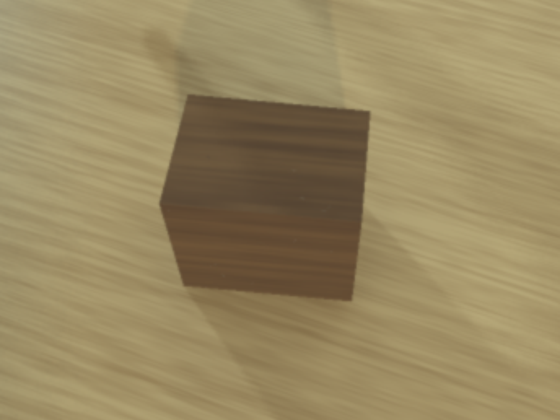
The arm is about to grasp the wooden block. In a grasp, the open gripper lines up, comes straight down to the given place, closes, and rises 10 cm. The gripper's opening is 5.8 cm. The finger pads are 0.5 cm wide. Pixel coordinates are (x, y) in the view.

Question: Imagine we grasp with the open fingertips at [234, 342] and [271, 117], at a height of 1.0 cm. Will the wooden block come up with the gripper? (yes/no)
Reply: yes
